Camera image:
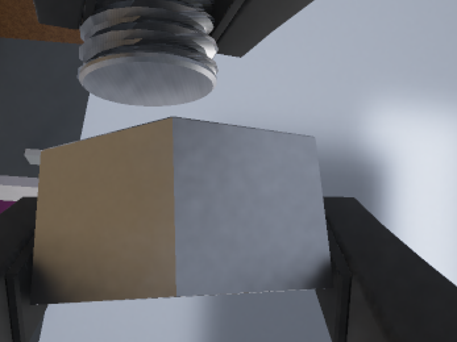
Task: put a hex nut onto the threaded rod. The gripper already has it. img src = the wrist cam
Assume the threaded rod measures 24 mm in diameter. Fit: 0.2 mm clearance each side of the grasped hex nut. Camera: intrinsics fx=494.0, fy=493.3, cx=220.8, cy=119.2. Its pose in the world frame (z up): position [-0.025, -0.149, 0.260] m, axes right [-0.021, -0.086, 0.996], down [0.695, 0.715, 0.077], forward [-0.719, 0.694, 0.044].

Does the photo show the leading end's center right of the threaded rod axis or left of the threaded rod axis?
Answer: Right
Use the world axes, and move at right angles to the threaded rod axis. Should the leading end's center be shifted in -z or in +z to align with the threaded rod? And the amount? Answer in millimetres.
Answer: -z, 5.9 mm
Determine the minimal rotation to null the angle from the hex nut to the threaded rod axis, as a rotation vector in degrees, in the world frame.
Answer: [-1, 1, 4]
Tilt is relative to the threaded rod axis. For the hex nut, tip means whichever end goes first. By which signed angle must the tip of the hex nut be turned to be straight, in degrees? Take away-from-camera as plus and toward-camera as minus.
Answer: -4°
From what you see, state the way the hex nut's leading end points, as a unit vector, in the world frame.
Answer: [-0.89, -0.43, -0.11]
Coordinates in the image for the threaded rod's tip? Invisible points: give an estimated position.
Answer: (149, 86)
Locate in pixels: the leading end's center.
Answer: (184, 162)
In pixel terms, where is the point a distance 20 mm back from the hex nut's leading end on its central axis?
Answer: (187, 293)
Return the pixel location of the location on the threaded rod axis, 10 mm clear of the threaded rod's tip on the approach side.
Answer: (147, 144)
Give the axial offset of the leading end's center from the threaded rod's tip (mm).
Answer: 13.2 mm
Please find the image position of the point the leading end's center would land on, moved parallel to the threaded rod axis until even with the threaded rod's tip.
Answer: (183, 85)
